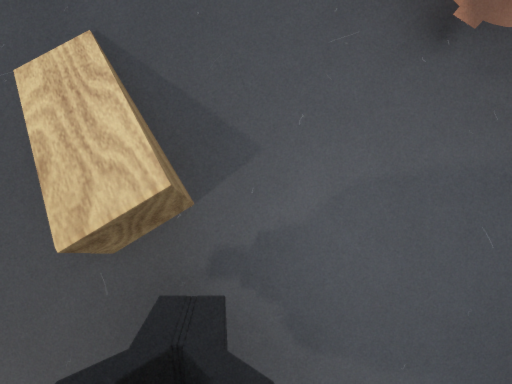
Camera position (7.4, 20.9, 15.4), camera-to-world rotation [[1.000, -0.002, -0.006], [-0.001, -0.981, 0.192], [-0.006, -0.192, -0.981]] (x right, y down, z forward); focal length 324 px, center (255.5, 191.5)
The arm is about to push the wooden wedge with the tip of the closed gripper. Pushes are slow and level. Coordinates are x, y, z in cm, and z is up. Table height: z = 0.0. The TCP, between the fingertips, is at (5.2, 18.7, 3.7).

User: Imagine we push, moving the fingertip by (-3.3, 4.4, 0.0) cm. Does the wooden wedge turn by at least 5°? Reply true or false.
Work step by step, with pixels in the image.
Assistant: The push goes from (194, 322) to (109, 194).
In the image, it goes mostly up.
The center of mass is at (102, 152). Projected to the push's height, it's at (75, 134).
The push's line passes through the center of mass.
Pushing up, through the center of mass, slides it with almost no turn.
Answer: false

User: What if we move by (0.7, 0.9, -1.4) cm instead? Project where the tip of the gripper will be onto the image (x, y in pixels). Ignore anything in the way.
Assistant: (219, 291)

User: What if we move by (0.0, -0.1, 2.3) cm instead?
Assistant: (178, 340)
